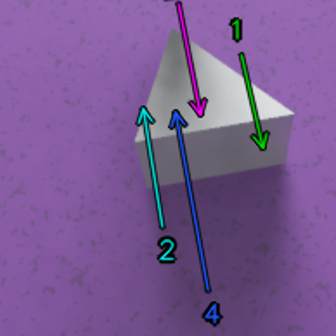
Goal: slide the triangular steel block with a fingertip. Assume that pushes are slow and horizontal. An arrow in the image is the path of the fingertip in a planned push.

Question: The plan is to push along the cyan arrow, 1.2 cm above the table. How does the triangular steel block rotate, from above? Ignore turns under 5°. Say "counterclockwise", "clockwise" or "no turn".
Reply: clockwise
